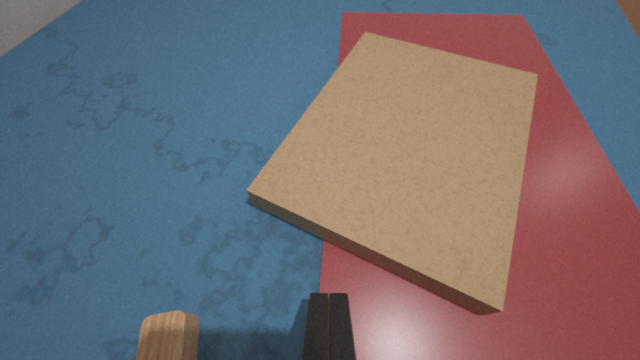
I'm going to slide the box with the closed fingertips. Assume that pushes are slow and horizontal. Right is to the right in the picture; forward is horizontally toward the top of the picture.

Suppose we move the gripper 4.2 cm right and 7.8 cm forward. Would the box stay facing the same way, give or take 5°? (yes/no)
yes

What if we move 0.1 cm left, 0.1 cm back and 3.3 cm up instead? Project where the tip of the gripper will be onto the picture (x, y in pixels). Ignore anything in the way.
[326, 301]
